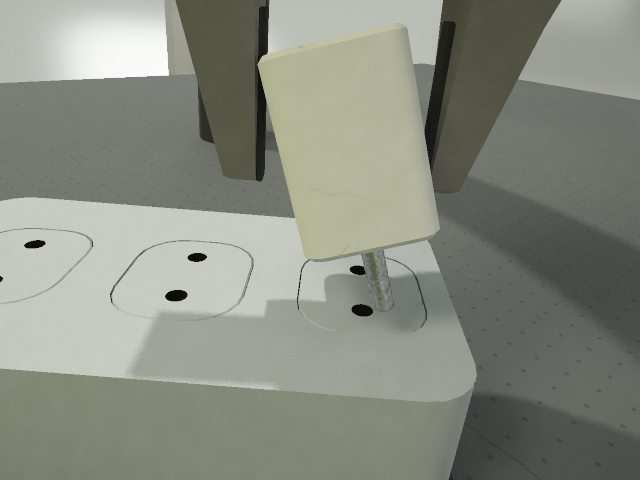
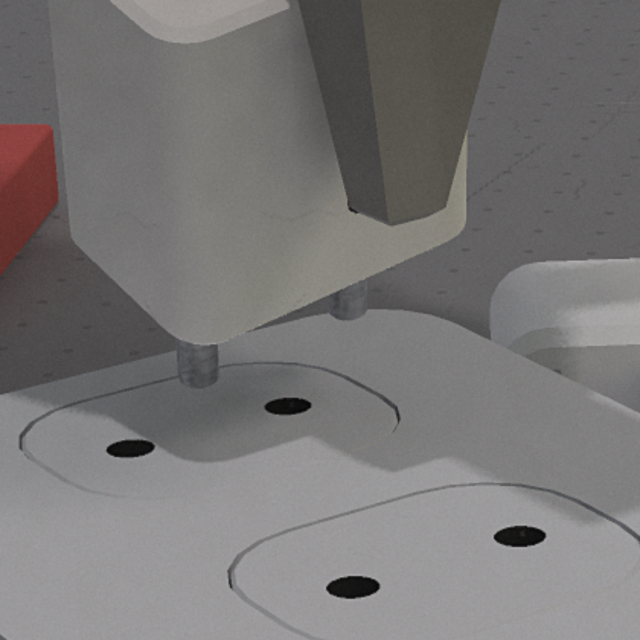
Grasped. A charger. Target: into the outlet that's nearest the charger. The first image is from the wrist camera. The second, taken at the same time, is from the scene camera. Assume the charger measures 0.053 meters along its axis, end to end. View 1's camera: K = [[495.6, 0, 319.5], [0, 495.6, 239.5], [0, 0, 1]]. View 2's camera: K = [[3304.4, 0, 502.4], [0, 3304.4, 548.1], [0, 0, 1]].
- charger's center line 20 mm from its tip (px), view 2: [267, 193]
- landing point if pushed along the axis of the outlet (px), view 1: [376, 312]

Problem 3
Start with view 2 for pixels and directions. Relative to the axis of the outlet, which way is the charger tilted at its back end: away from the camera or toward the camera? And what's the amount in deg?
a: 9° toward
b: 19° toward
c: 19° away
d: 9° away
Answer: b
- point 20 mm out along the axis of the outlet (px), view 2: [197, 246]
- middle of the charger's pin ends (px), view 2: [274, 344]
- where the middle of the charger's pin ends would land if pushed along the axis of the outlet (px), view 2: [277, 396]

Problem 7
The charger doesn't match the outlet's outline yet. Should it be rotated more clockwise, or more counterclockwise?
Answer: It should be rotated more clockwise.

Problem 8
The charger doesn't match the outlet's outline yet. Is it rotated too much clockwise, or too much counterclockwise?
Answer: It's rotated too much counterclockwise.

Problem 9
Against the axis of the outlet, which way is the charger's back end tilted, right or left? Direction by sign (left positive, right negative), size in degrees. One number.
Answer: 0
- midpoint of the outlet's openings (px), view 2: [210, 427]

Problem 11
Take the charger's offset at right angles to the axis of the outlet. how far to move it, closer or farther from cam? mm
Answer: closer, 7.7 mm
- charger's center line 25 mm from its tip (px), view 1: [357, 184]
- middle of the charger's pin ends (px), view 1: [379, 291]

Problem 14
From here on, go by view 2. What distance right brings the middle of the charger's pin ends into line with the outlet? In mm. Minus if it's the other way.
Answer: -7.3
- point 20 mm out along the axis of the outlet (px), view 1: [369, 215]
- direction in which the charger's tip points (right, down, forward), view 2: [-0.01, 0.73, 0.69]
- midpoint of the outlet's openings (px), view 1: [360, 288]
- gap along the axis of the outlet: 5.9 mm
